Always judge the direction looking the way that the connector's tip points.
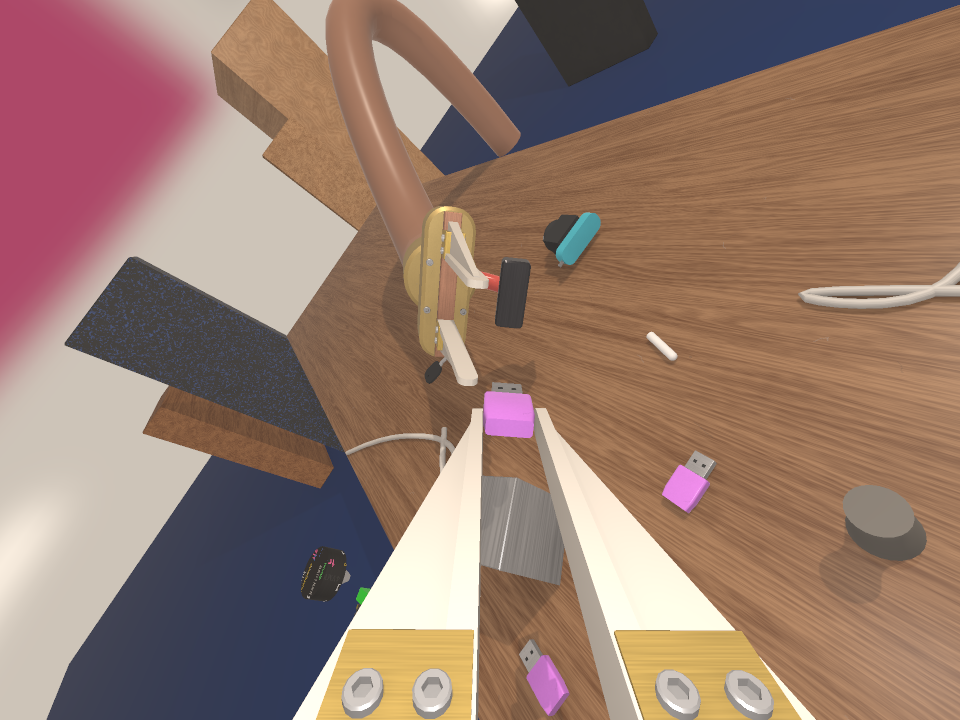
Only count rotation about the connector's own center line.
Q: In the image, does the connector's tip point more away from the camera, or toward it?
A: away

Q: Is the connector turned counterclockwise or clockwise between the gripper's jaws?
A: clockwise
